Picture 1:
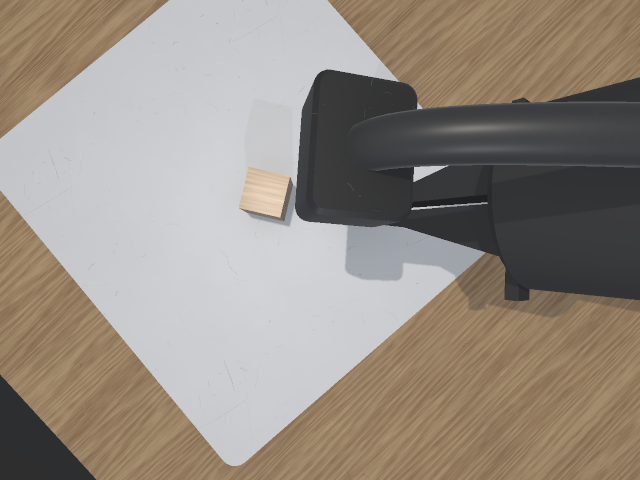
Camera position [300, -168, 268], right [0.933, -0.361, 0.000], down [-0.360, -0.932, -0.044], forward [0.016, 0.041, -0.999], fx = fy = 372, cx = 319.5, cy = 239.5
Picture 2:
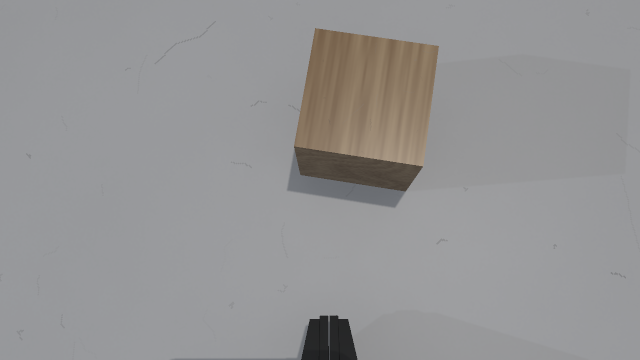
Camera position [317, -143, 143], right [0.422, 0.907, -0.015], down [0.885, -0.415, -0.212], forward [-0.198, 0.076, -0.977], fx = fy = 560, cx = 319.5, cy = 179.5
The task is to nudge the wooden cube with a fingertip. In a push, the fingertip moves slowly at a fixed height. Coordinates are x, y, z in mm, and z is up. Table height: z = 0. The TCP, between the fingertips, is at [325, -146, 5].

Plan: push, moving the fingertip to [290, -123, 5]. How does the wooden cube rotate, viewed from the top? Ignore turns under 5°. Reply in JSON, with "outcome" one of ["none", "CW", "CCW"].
{"outcome": "none"}

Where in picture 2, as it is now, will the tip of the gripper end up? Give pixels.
[354, 165]

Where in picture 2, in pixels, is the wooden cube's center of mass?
[363, 115]

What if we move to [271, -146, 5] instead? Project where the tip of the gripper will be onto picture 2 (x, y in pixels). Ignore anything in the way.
[239, 139]

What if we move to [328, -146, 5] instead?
[335, 349]

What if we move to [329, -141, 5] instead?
[356, 344]
